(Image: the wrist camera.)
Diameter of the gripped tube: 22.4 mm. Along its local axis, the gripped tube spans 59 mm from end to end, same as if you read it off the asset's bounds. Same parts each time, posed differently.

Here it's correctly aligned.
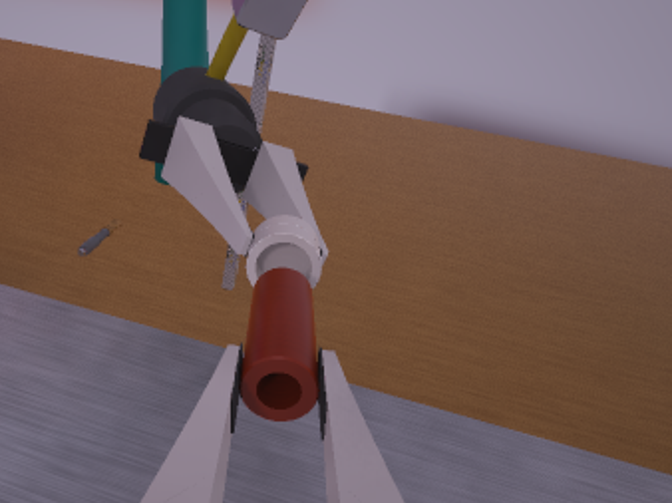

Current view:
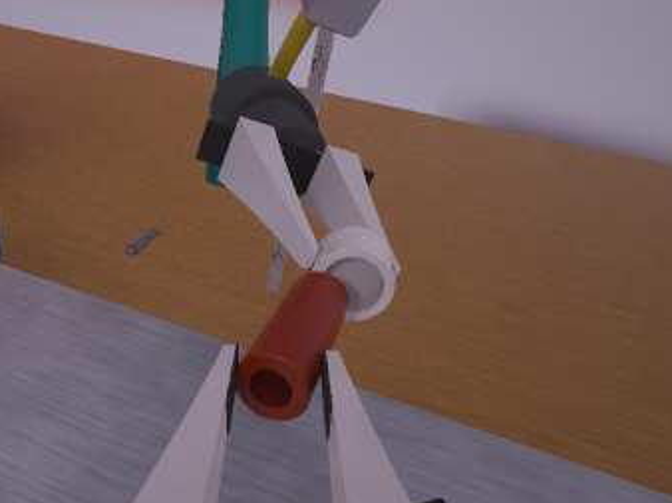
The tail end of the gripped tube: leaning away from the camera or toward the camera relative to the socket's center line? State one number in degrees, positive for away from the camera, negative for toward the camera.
-1

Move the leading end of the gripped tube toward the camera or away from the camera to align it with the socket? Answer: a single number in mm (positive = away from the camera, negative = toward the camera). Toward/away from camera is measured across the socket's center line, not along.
-1.4

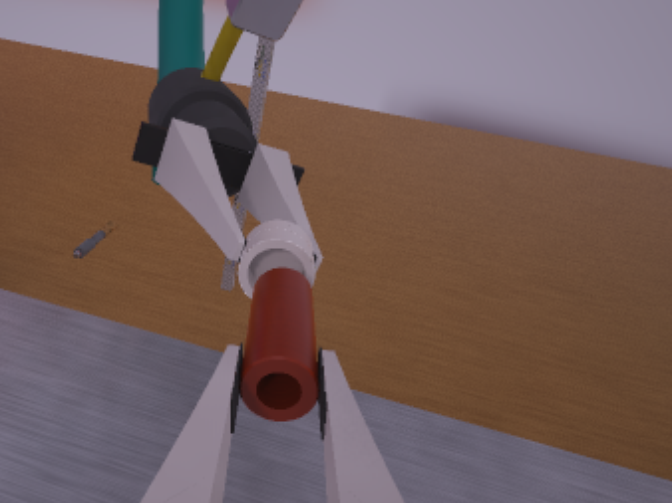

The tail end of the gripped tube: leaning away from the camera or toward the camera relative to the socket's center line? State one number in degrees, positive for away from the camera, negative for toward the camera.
0

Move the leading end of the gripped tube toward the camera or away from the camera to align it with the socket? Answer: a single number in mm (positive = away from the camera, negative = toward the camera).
0.4

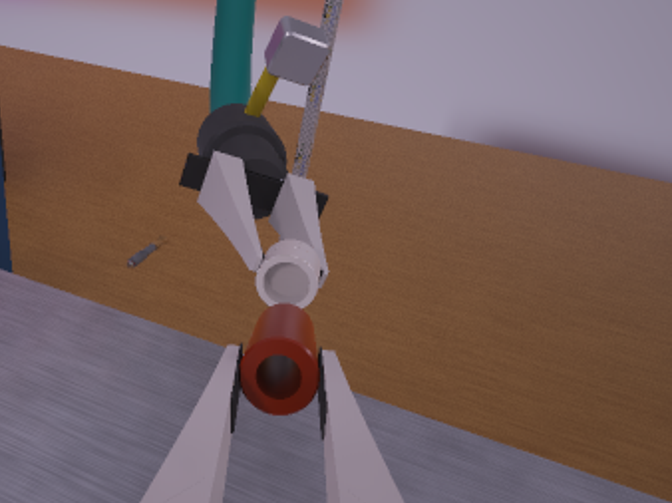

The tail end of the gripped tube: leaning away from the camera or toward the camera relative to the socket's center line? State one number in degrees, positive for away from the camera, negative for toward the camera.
-17

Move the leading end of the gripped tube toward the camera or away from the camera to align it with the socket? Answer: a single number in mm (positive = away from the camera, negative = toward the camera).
10.0

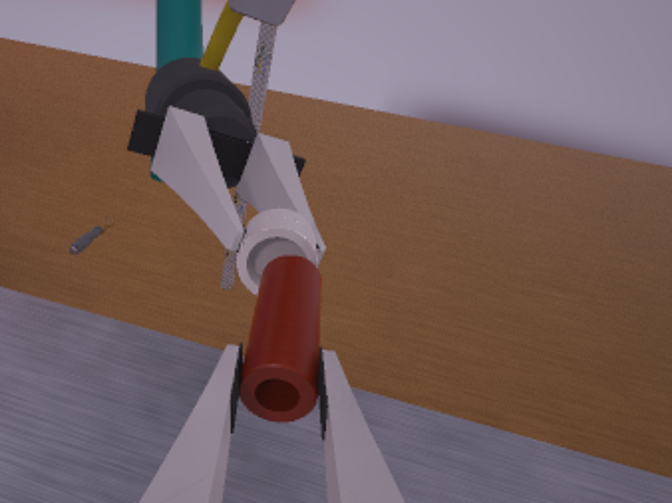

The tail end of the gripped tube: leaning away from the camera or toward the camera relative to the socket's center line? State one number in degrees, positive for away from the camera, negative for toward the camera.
7

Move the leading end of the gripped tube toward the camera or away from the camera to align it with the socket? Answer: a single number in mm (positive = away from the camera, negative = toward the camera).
-1.8

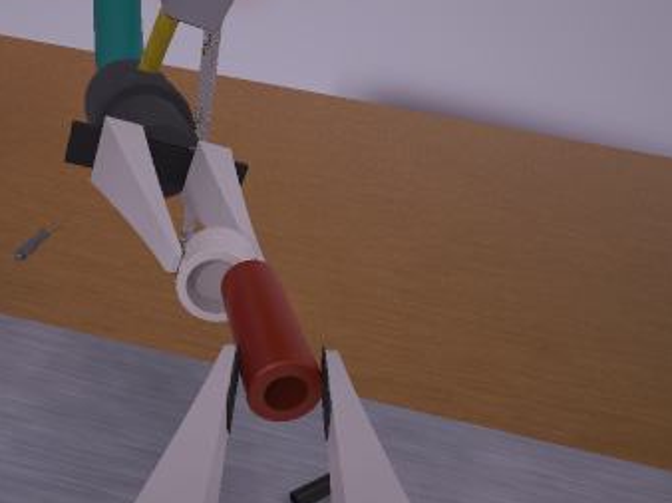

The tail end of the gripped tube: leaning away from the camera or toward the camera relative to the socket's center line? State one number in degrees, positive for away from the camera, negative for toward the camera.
3

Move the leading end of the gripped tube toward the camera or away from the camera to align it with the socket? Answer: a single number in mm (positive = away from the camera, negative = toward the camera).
3.2

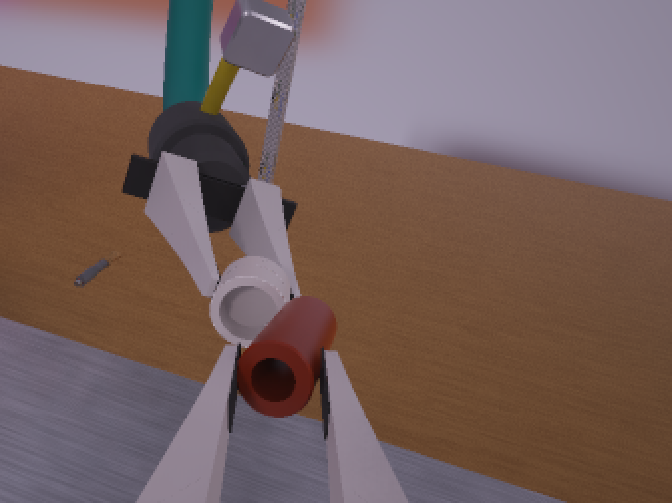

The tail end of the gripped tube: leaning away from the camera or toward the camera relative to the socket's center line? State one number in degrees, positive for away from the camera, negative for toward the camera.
-10

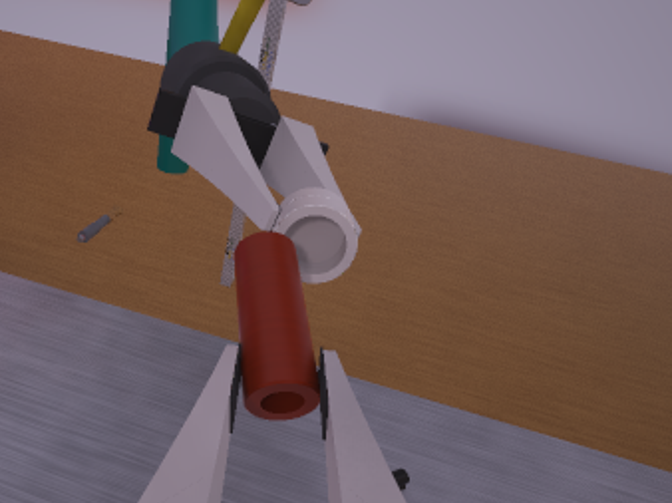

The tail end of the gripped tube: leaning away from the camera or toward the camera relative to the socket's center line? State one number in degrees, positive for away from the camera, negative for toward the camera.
23
